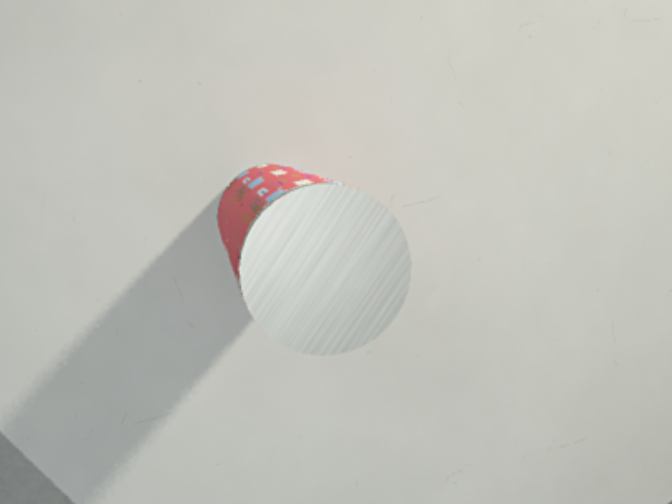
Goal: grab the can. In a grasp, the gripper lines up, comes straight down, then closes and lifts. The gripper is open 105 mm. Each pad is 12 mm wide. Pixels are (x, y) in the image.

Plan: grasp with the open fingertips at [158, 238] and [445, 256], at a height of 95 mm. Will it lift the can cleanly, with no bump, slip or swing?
Yes.
